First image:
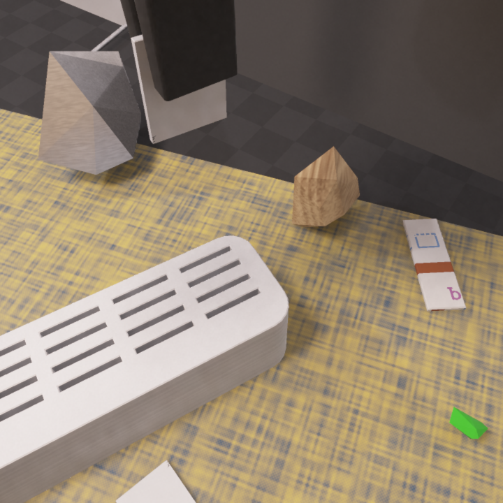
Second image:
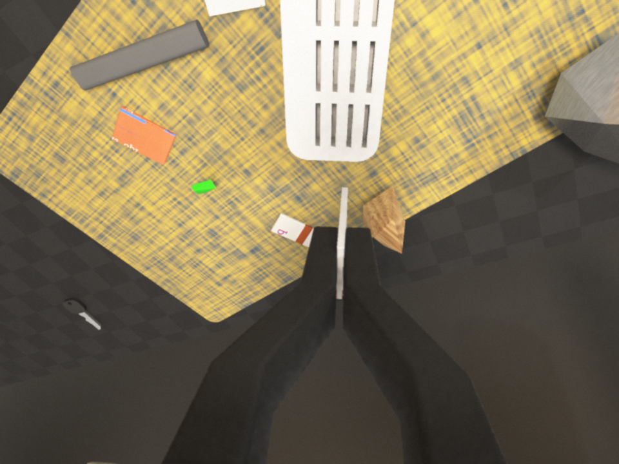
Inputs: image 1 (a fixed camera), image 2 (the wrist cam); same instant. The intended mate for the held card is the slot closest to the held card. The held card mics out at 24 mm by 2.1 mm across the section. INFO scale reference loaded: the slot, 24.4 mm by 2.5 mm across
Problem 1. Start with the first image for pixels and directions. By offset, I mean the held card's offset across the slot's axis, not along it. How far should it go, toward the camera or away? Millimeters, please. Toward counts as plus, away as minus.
-2 mm

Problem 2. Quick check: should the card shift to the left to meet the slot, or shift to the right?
It should shift to the right.

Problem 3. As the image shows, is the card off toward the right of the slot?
No
